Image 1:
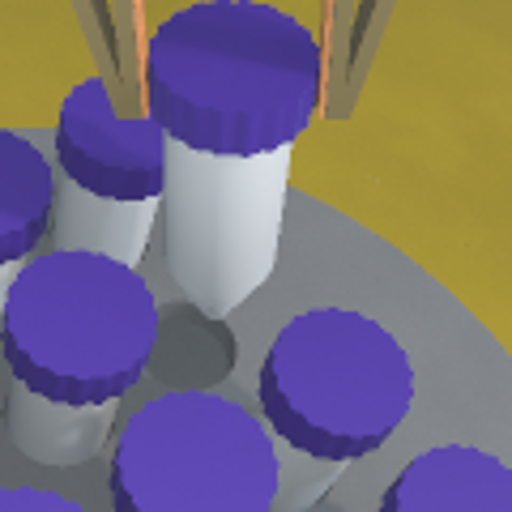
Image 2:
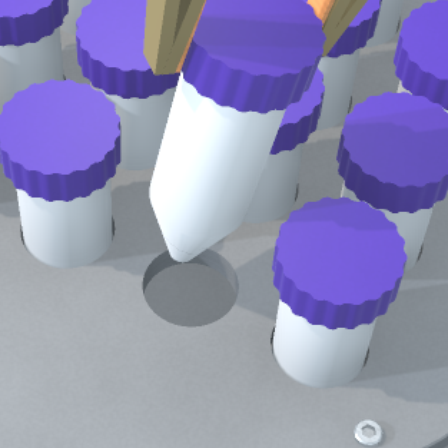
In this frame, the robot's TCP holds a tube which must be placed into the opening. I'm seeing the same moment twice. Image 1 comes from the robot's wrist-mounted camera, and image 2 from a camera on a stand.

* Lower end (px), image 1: (214, 309)
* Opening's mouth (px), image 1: (186, 344)
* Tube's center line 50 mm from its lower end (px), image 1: (230, 111)
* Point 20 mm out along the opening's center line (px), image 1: (209, 286)
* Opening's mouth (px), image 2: (190, 285)
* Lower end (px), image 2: (181, 252)
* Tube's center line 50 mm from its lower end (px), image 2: (239, 73)
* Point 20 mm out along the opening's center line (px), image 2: (193, 230)
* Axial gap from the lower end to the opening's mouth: 13.3 mm
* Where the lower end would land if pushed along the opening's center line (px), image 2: (179, 288)
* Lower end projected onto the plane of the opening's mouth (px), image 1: (198, 346)
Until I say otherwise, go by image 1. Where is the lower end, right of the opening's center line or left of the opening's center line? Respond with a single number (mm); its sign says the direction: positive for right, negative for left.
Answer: 2.3
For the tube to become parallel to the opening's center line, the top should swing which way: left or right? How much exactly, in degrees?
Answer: Right, 10°
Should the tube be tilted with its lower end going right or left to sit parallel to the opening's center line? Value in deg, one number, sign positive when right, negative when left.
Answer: -10
